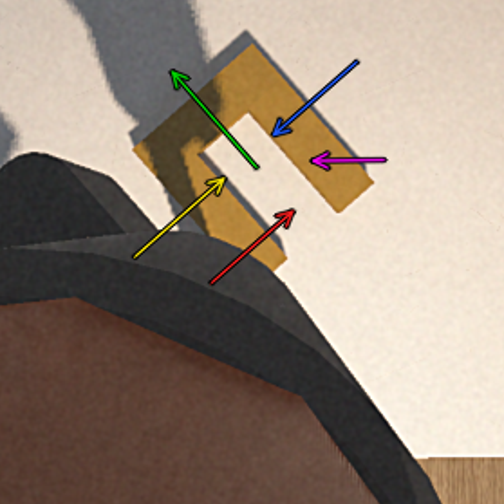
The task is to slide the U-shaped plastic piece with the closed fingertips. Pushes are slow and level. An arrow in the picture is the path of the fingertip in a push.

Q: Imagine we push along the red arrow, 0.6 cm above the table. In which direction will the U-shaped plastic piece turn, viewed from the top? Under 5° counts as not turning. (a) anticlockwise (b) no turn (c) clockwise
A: a
